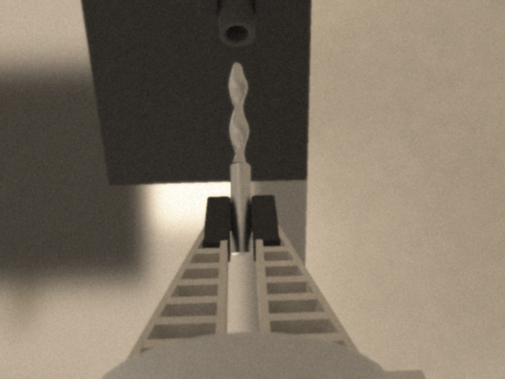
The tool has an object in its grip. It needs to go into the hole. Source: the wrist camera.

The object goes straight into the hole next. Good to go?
Yes. It's lined up and straight, so guide it straight in.
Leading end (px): [238, 68]
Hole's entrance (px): [237, 34]
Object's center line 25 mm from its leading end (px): [239, 119]
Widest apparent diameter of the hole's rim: 23 px
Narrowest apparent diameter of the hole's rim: 16 px
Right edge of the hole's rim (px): [248, 34]
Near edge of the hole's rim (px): [237, 26]
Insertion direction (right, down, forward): [-0.03, -0.97, 0.26]
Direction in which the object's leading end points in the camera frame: [-0.03, -0.97, 0.26]
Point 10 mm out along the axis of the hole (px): [237, 53]
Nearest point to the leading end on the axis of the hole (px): [238, 68]
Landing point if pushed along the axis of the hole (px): [237, 34]
